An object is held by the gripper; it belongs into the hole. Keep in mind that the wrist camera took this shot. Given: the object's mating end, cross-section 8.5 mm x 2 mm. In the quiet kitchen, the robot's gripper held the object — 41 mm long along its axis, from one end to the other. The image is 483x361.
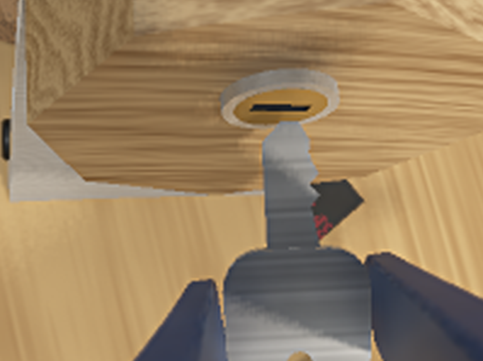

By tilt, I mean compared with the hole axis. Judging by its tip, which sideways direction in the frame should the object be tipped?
Left
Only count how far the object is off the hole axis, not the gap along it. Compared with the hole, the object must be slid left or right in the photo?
Left
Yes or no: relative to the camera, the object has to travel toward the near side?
No
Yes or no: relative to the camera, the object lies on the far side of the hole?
No
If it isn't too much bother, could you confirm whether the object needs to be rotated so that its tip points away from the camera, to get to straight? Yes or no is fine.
Yes
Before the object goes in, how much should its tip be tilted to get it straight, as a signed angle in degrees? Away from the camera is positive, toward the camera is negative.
+20.2°
